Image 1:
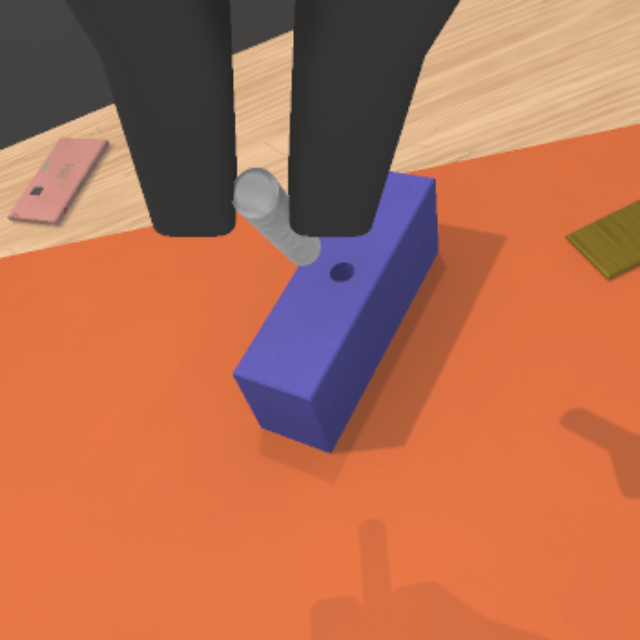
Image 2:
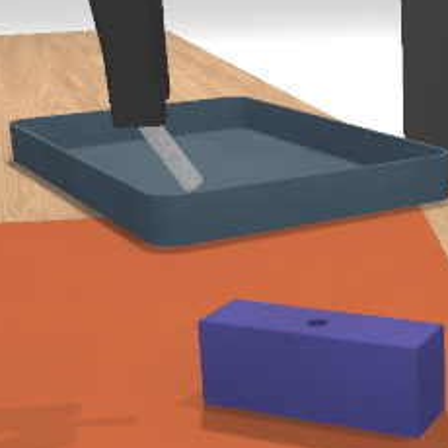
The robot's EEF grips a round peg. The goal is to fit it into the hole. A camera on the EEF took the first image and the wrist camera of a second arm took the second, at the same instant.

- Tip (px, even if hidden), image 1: (304, 248)
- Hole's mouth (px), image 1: (342, 272)
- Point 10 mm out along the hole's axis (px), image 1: (335, 241)
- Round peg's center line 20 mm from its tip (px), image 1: (277, 219)
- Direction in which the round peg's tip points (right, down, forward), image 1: [0.23, -0.08, 0.97]
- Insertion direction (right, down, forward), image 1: [0.26, 0.47, 0.85]
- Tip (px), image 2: (196, 187)
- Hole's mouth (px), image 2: (317, 322)
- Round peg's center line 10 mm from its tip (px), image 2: (173, 157)
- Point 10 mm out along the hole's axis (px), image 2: (315, 289)
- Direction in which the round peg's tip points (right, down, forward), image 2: [0.56, 0.79, 0.26]
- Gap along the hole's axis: 41 mm
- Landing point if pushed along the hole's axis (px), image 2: (205, 327)
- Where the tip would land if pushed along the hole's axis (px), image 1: (343, 384)

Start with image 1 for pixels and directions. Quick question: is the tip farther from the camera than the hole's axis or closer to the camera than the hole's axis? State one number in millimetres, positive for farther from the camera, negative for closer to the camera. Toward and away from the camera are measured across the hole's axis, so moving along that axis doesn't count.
-31

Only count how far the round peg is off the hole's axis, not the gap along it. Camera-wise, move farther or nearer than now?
Farther

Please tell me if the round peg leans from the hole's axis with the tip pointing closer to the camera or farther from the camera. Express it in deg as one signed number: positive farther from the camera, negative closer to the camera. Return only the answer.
32

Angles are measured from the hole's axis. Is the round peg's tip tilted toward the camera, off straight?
No.
